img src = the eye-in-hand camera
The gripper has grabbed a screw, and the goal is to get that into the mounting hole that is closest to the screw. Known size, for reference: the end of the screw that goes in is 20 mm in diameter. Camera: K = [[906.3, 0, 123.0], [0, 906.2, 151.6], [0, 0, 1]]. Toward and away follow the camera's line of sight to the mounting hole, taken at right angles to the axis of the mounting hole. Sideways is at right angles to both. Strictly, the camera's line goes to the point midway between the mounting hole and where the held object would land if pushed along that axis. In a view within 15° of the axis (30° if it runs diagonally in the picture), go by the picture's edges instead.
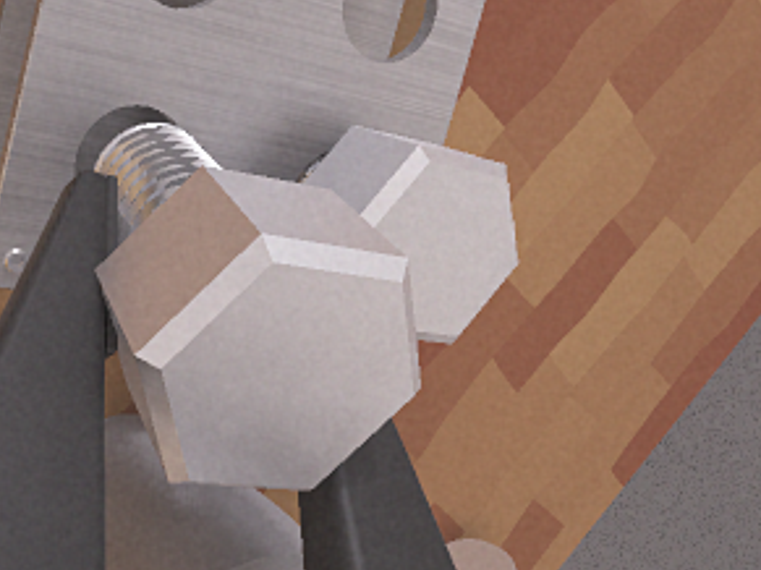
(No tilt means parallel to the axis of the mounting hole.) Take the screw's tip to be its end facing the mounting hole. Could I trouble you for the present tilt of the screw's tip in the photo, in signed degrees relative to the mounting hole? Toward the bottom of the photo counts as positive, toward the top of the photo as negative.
-11°
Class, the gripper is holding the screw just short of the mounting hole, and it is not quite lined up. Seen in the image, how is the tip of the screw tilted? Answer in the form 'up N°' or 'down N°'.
up 11°
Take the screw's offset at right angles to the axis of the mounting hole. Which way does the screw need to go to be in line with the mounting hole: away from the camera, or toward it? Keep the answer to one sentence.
It needs to go away from the camera.
